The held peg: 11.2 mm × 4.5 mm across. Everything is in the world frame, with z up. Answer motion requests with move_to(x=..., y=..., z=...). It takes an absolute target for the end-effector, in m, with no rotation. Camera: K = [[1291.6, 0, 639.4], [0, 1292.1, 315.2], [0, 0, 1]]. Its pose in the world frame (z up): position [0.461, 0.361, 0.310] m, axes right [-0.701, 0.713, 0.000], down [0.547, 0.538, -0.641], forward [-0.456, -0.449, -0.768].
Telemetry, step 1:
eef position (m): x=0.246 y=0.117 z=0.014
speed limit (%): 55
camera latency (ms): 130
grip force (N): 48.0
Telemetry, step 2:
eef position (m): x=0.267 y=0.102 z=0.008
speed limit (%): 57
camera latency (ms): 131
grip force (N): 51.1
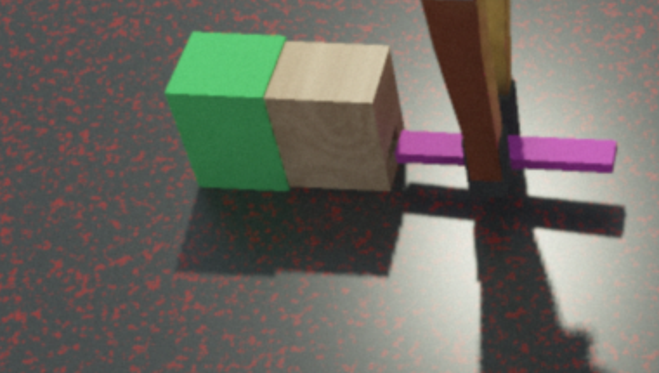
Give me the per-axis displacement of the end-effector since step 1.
x=0.021 y=-0.015 z=-0.006
